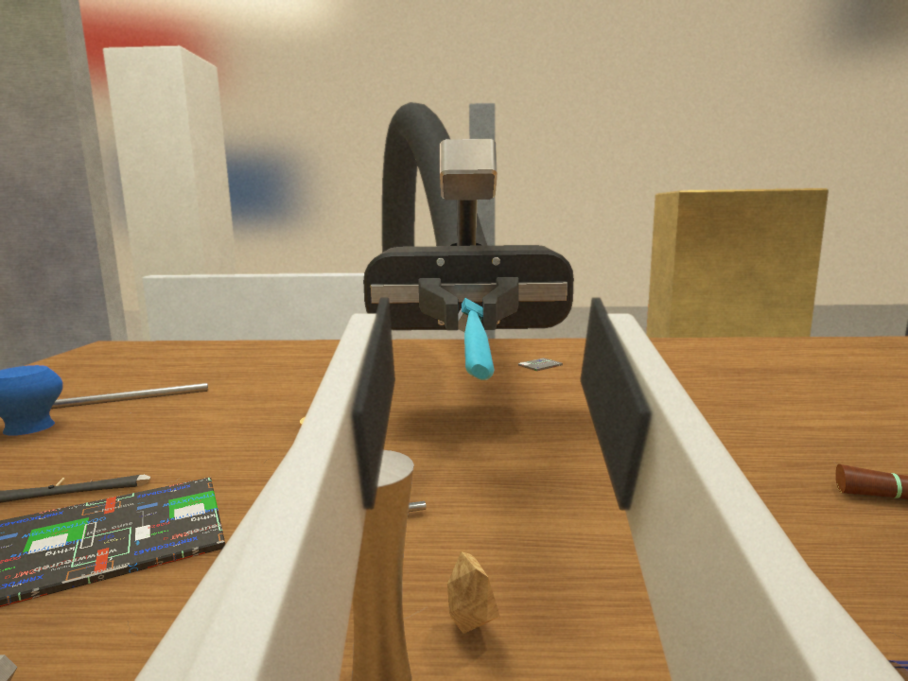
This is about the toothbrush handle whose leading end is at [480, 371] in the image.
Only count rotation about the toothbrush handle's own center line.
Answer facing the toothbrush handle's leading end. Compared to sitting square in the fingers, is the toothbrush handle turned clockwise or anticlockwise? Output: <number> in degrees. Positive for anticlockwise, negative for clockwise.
-30
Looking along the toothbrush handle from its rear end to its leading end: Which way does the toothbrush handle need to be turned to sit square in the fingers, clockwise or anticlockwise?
clockwise
